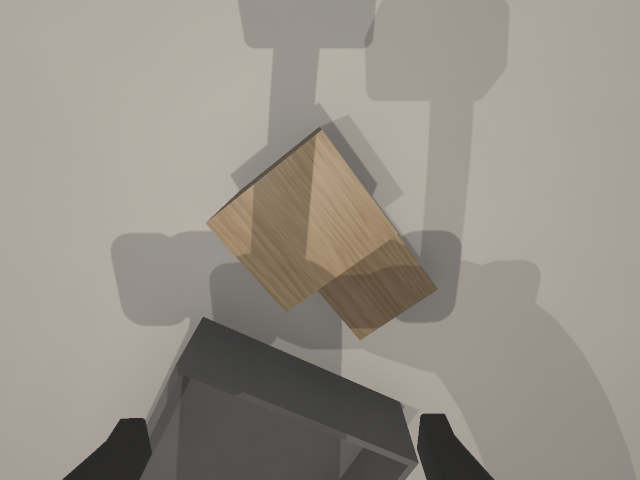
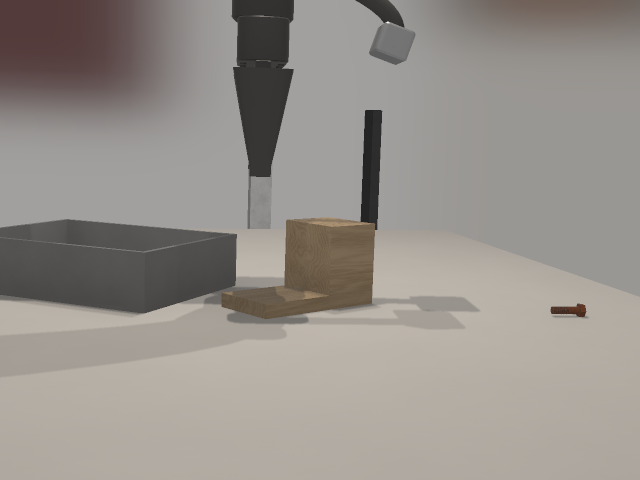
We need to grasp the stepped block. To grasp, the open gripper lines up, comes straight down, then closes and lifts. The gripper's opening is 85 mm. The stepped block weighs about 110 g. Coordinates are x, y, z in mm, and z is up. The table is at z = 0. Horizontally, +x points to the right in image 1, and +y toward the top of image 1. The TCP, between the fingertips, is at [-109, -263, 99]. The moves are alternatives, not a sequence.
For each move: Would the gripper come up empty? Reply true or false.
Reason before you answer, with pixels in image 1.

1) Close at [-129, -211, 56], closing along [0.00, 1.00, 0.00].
Open fingertips: [245, 333] and [229, 121]
Their height above the table: 56 mm
Way in: clear.
The fingers overlap it by 7 mm from their tips.
They meet a corner or a slope.
That's too steep for friction to hold.
Answer: true

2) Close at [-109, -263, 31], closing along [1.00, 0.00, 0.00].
Open fingertips: [209, 321] and [380, 319]
Their height above the table: 31 mm
Way in: clear.
Between the pads: nothing. They close 17 mm to the side of it.
Answer: true

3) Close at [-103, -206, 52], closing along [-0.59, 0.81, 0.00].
Open fingertips: [233, 129] and [364, 298]
Their height above the table: 52 mm
Way in: clear.
The fingers overlap it by 11 mm from their tips.
Width at the pads: 45 mm
Once gripped, the pads press on it head-on.
Weight: about 110 g
Center of mass: [318, 222], 11 mm horizontally from the middle of where it's gripped
The pads can hold that.
Answer: false

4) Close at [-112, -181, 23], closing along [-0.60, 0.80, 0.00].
Open fingertips: [221, 66] and [340, 223]
Their height above the table: 23 mm
Way in: a finger hits the stepped block at [366, 243].
Answer: true

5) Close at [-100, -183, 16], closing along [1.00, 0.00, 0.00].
Open fingertips: [220, 153] and [402, 153]
Their height above the table: 16 mm
Way in: clear.
The fingers overlap it by 47 mm from their tips.
They meet a corner or a slope.
That's too steep for friction to hold.
Answer: true
